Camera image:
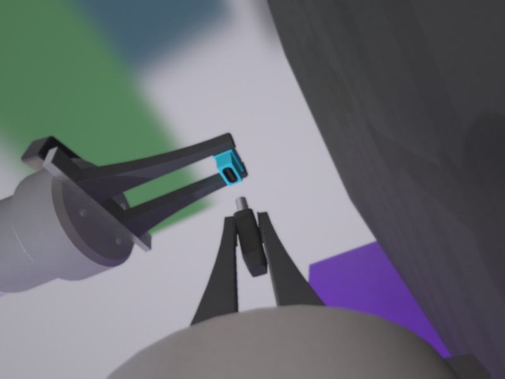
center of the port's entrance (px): (230, 175)
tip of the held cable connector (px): (242, 202)
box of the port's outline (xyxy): [222, 167, 238, 183]
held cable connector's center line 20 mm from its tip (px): (249, 233)
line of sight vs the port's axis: 42.9°
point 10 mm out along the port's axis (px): (231, 186)
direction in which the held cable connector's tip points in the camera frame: [-0.22, -0.81, 0.54]
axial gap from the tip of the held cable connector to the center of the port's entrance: 24.6 mm
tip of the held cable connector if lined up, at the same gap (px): (234, 203)
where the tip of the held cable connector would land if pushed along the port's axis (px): (237, 174)
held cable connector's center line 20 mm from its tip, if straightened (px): (246, 230)
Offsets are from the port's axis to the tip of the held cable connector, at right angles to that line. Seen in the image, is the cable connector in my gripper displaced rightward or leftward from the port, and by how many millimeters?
Rightward, 4.6 mm
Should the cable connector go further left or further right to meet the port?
left
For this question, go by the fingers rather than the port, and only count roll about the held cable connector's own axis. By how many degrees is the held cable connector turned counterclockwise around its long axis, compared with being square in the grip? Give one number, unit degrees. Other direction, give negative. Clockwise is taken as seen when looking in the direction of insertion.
7.4
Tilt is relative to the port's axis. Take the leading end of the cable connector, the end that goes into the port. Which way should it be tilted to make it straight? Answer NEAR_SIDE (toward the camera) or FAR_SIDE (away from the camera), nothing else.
FAR_SIDE
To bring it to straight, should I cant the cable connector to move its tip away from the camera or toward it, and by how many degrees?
Tip away from the camera, 9.7°
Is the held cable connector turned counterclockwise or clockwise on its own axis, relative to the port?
clockwise
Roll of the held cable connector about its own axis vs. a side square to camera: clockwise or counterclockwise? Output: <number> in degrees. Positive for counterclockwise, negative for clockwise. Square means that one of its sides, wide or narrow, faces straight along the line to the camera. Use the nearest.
4.6
